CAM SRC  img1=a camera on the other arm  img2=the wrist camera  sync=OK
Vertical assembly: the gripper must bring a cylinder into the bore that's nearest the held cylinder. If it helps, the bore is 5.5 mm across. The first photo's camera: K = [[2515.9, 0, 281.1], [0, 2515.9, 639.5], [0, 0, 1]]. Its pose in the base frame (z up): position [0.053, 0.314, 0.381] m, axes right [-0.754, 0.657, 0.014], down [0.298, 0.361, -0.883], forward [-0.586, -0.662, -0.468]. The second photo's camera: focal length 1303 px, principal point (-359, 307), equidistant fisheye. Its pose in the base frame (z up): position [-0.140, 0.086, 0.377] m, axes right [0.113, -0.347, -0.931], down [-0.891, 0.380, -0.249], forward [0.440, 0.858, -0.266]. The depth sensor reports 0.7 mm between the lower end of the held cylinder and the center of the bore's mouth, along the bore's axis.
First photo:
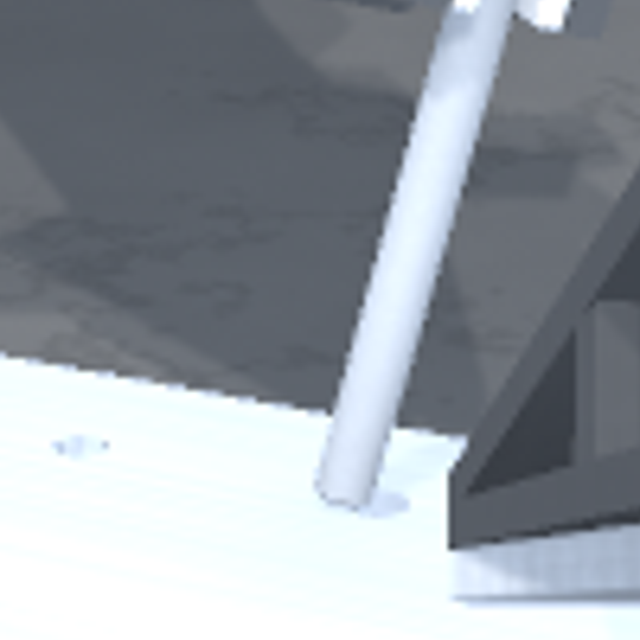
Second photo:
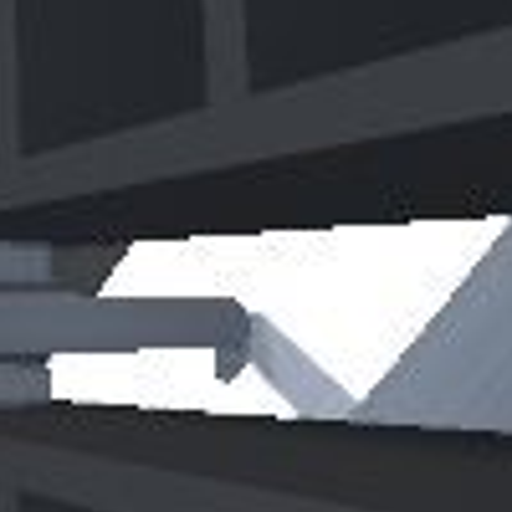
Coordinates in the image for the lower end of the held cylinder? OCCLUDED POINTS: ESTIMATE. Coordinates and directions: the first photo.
(341, 497)
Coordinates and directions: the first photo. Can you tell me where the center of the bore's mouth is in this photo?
(378, 503)
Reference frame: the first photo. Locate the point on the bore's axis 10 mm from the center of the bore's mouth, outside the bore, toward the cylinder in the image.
(381, 396)
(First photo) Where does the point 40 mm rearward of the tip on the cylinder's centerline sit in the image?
(469, 46)
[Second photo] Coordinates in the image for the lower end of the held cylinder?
(237, 324)
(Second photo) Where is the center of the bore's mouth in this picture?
(230, 356)
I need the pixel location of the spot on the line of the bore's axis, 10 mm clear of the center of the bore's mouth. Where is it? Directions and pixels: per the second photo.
(157, 332)
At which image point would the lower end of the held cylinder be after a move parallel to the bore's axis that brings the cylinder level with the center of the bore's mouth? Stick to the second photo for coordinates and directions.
(242, 326)
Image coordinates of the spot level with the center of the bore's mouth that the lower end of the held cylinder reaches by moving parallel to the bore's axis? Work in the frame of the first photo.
(341, 504)
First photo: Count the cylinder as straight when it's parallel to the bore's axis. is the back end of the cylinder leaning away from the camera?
yes
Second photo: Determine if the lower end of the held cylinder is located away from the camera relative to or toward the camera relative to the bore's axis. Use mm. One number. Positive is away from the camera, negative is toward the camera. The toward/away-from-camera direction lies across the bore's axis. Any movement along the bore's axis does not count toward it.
0
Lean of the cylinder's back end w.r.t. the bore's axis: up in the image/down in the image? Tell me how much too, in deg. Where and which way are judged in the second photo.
down, 14°
